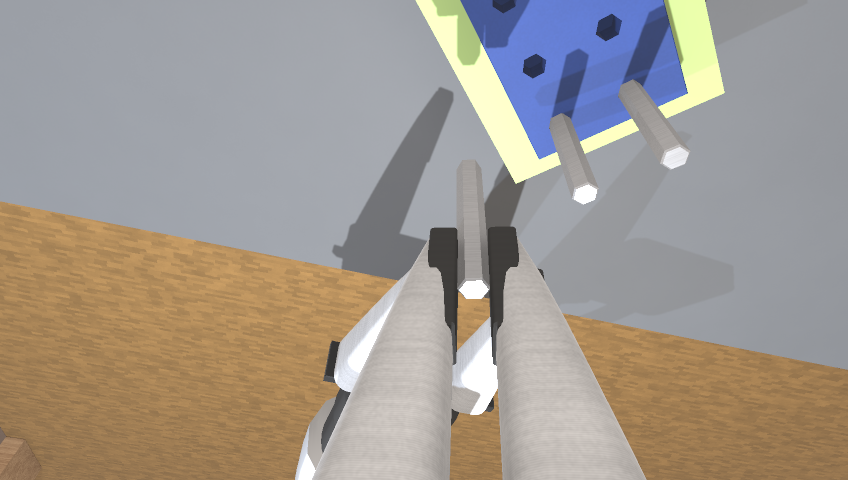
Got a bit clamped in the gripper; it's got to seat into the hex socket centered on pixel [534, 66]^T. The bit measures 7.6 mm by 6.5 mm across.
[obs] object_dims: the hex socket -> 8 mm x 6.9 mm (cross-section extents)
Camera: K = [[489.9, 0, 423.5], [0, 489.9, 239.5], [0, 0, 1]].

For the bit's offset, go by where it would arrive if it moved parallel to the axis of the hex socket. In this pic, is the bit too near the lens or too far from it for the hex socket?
Too far
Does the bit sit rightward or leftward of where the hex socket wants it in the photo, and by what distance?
Leftward, 25 mm
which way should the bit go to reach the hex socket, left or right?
right
